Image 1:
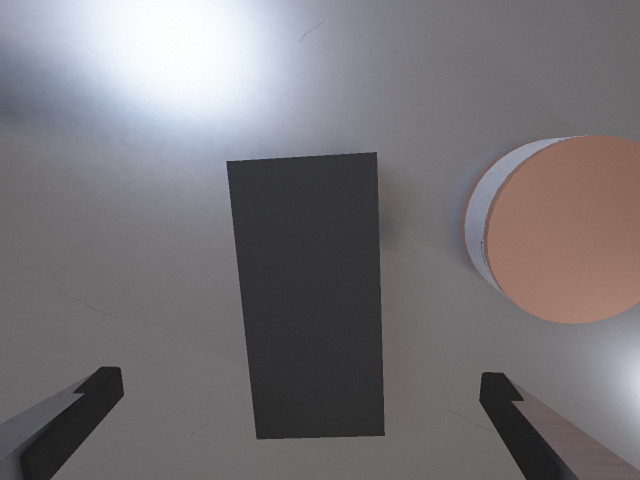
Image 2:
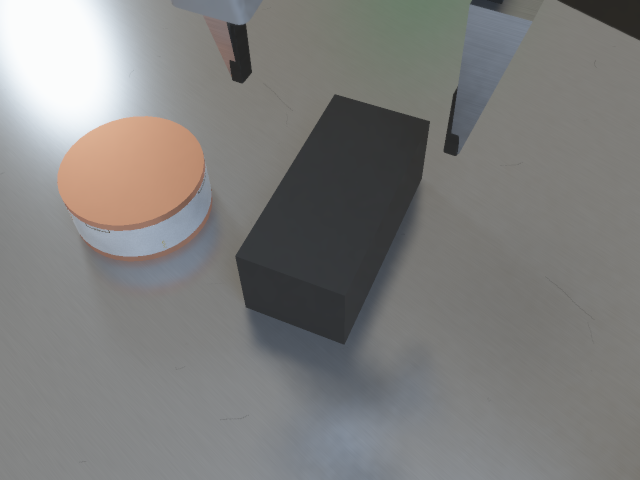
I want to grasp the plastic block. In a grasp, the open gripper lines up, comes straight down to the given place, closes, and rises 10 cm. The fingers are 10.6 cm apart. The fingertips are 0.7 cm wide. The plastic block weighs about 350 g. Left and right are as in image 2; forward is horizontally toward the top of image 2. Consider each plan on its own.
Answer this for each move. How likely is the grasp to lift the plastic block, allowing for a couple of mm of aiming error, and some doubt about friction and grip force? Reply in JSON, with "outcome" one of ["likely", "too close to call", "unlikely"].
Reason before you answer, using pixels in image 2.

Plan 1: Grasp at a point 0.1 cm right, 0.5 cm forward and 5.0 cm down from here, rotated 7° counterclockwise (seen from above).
Open fingertips: (253, 148) and (439, 194)
Their height above the table: 5.3 cm
Way in: clear.
Between the pads: nothing. They close 0.3 cm short of it.
Answer: {"outcome": "unlikely"}

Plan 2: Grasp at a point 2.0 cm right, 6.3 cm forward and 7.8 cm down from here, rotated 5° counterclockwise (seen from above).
Open fingertips: (294, 110) and (455, 154)
Their height above the table: 2.5 cm
Way in: clear.
The fingers overlap it by 2.5 cm from their tips.
They meet a corner or a slope.
That's too steep for friction to hold.
Answer: {"outcome": "unlikely"}
